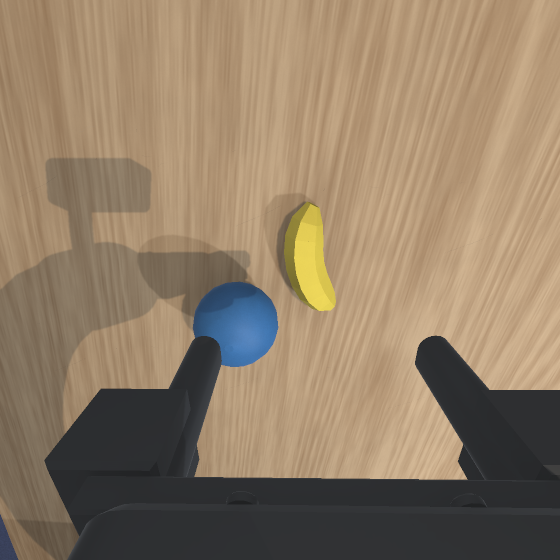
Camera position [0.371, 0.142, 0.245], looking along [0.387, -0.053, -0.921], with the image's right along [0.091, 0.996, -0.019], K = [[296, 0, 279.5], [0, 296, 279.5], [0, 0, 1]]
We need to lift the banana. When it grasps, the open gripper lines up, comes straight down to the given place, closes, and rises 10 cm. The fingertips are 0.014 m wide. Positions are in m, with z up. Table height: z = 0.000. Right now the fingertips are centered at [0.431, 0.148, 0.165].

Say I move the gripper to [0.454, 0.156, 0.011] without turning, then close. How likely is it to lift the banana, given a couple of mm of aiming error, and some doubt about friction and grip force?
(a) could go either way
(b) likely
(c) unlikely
a

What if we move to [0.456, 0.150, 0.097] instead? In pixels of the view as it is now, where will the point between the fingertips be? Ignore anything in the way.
[312, 314]

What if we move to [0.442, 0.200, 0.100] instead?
[405, 288]

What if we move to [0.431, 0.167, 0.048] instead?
[329, 245]

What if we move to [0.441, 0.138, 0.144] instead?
[290, 341]
